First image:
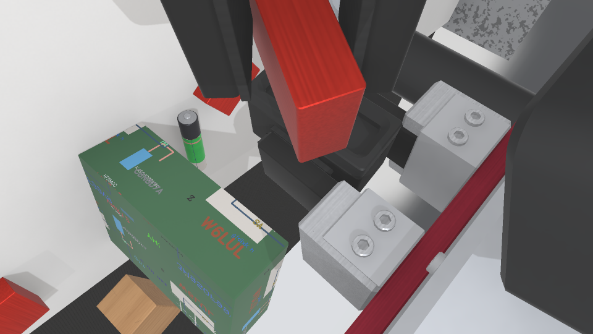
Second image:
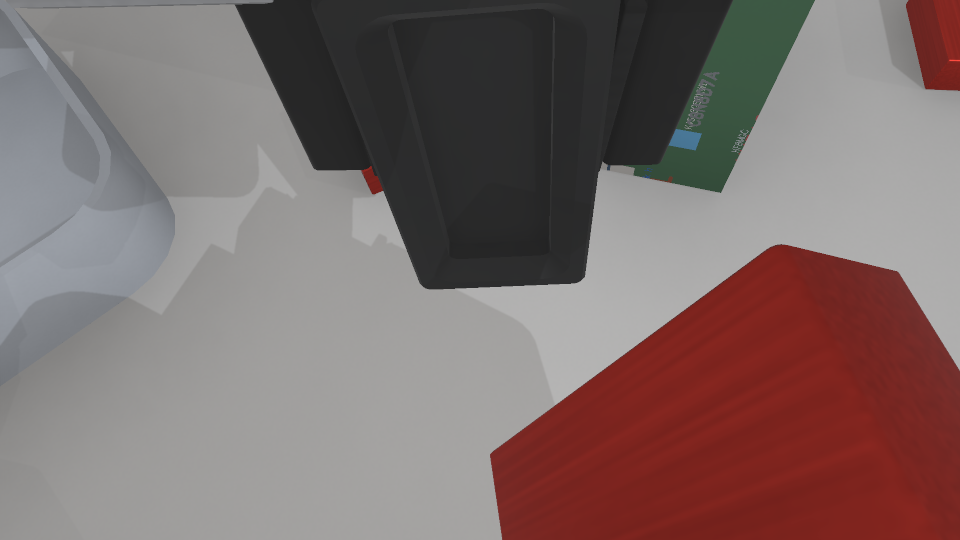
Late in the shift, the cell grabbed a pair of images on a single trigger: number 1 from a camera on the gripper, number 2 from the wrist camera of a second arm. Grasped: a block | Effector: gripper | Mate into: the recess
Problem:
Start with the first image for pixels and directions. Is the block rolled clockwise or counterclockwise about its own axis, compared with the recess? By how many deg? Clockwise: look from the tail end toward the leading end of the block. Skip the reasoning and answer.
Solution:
32° clockwise
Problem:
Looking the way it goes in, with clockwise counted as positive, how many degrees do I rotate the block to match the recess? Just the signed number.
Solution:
-32
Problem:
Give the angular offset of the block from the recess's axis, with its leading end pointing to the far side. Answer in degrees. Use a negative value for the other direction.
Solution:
9
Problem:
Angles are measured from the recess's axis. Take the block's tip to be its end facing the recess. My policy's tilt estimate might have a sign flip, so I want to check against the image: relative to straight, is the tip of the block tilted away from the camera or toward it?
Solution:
The tip is tilted away from the camera.
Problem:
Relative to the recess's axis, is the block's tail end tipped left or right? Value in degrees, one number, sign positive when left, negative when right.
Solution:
1
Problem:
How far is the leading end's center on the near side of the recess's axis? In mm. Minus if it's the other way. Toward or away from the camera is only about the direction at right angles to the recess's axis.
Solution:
10.0
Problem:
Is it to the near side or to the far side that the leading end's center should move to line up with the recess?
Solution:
Far side
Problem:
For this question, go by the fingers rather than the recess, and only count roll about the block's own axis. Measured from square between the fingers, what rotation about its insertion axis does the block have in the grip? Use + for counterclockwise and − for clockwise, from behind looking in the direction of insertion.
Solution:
18°
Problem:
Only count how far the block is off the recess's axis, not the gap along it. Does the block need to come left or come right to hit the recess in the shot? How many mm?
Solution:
Right, 6.1 mm
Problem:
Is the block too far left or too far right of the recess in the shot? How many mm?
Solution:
Left, 6.1 mm
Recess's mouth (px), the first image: (322, 104)
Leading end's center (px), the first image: (298, 89)
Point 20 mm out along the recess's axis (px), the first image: (328, 52)
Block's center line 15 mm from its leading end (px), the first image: (296, 48)
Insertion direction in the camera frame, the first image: [-0.01, 0.44, 0.90]
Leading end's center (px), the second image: (651, 381)
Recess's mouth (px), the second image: (488, 185)
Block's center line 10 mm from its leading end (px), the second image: (696, 528)
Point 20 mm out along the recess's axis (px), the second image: (490, 406)
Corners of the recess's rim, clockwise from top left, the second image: (382, 41), (557, 28), (551, 270), (449, 274)
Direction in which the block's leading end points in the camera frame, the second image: [-0.14, -0.83, 0.55]
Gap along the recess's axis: 18.7 mm
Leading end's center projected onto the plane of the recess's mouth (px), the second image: (621, 173)
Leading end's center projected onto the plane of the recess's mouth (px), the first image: (297, 133)
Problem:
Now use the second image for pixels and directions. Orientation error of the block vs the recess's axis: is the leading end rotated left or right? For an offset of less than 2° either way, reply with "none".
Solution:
Left
